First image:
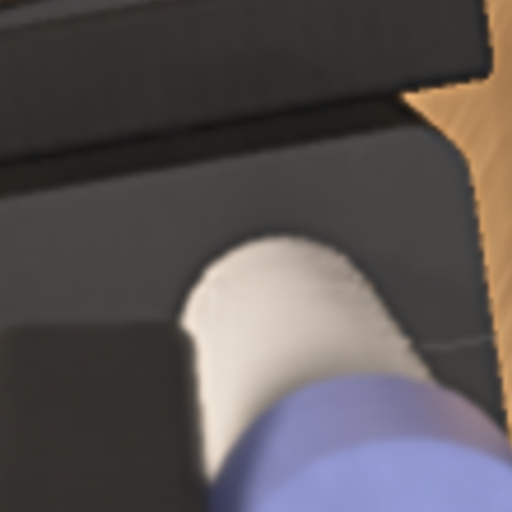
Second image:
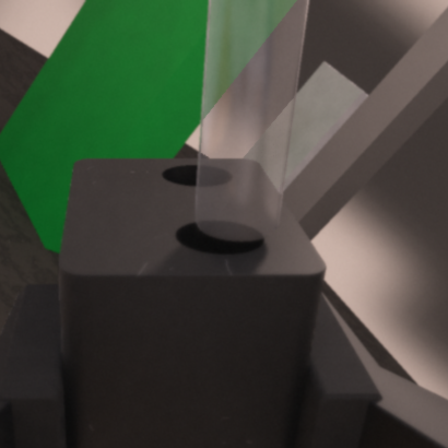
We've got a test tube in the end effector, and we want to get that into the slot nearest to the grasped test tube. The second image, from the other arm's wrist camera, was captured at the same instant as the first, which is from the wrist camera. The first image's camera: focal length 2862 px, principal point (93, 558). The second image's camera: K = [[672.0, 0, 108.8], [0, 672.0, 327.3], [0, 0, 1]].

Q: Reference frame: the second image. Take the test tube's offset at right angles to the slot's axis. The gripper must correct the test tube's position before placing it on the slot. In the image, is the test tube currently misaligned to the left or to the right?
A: To the right
